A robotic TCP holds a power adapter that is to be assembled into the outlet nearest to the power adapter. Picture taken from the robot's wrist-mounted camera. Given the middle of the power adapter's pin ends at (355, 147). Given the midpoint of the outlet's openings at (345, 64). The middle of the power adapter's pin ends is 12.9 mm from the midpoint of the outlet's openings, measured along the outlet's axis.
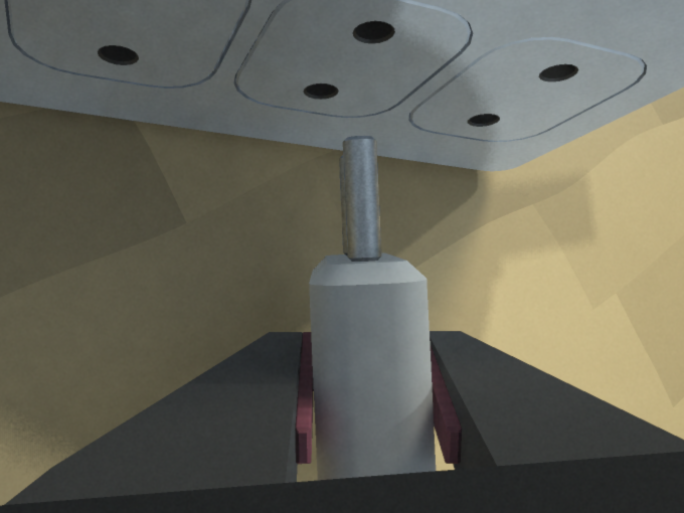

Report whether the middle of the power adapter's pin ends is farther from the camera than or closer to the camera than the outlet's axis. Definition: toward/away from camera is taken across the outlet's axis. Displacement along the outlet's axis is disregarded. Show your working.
Leading end at (355, 147), outlet at (345, 64)
Gap along the axis ≈ 12.9 mm
Pushed straight in, it lands at (353, 66)
Its miss has a component of 2.2 px farther from the camera
Scale that way ≈ 3.27 px/mm
Offset = 2.2 / 3.27 = 0.7 mm
Answer: farther
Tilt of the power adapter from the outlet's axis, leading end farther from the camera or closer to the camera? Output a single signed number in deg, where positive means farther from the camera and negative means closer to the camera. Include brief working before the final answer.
If it were straight, the power adapter would be seen about 69° from end-on
It's seen about 83° from end-on
Its tail end leans 83 - 69 = 14° farther from the camera, so its leading end points closer to the camera
Answer: -14
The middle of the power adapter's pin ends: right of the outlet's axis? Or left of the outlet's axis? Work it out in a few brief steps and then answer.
Leading end at (355, 147), outlet at (345, 64)
Gap along the axis ≈ 12.9 mm
Pushed straight in, it lands at (353, 66)
Its miss has a component of 8.7 px right
Scale that way ≈ 6.69 px/mm
Offset = 8.7 / 6.69 = 1.3 mm
Answer: right
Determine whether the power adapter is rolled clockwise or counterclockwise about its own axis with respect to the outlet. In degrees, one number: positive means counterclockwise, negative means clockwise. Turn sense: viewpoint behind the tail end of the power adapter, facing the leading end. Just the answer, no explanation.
+23
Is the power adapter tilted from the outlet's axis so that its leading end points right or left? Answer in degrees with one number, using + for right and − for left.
-1
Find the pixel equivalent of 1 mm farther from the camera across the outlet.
3.3
